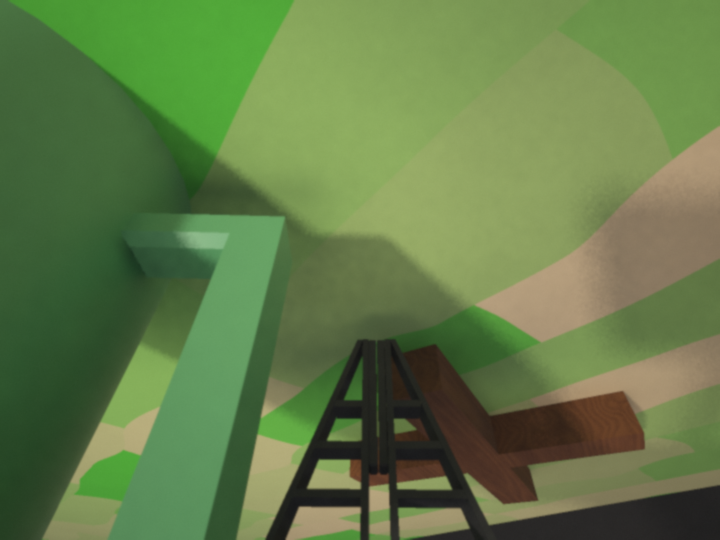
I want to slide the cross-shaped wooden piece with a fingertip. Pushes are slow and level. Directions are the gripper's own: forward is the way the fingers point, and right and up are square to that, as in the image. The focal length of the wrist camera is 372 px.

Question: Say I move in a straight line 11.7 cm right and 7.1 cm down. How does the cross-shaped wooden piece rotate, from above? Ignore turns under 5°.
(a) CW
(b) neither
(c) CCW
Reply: a

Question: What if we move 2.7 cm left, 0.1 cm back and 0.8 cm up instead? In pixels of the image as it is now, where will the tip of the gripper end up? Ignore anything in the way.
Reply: (283, 332)

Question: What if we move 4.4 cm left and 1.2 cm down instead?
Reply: (243, 366)

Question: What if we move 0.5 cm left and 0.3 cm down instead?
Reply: (360, 351)

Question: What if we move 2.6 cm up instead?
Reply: (375, 289)
